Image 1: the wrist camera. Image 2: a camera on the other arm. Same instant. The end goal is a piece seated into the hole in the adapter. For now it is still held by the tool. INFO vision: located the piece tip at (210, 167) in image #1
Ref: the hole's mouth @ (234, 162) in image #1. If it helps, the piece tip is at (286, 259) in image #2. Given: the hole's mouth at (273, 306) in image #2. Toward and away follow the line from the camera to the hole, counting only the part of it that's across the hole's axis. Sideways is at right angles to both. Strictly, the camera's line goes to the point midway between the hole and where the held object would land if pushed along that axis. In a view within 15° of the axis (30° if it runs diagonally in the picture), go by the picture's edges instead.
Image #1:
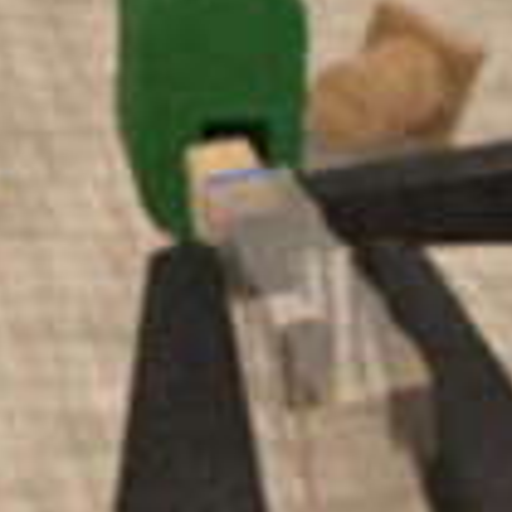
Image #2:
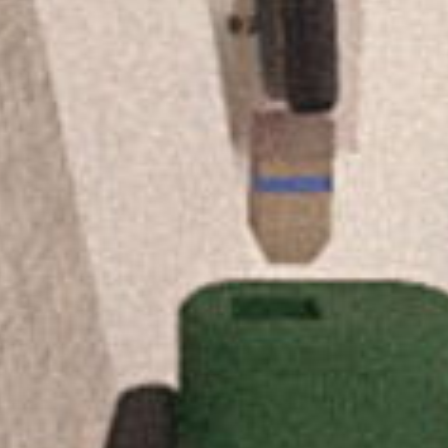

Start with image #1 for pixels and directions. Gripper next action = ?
Tilt the piece's tail end 4 degrees left, pivoting on its leading end. Roll it 7 degrees clockwise, as seen from its tail end. Move the piece 2.4 mm right and 3.0 mm farther from the camera. Then push it straight in.
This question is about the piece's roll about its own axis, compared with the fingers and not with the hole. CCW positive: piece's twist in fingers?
+7°
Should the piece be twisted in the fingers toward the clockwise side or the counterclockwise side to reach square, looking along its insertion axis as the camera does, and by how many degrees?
the clockwise side, 7 degrees
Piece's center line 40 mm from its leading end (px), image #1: (377, 456)
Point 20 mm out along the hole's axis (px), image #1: (289, 279)
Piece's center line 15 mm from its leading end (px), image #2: (292, 123)
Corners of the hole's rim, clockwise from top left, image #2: (228, 294), (310, 294), (321, 318), (233, 318)
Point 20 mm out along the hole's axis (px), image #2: (276, 116)
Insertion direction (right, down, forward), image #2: [0.00, 0.99, 0.11]
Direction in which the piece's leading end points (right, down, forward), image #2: [-0.01, 0.98, 0.17]
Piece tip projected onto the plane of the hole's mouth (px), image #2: (286, 294)
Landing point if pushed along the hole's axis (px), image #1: (201, 147)
